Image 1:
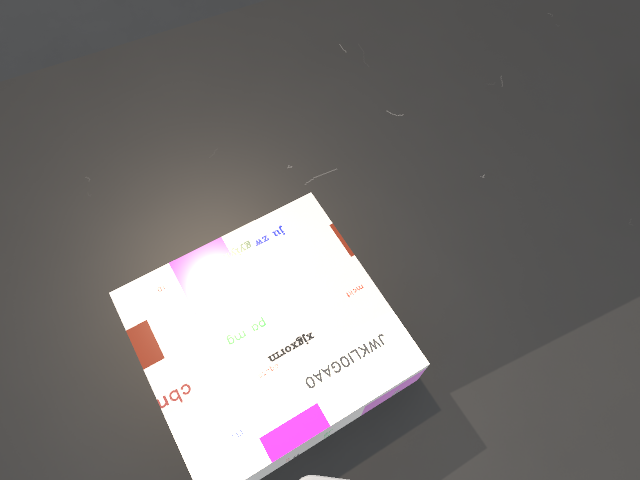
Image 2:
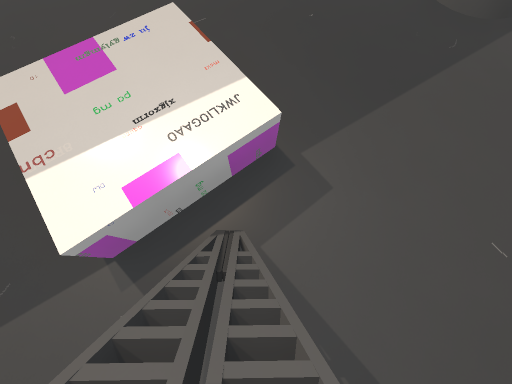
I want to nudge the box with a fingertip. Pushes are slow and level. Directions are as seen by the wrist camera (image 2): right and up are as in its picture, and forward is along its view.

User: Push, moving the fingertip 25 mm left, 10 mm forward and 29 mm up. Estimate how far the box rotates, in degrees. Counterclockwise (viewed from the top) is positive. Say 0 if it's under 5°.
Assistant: 0
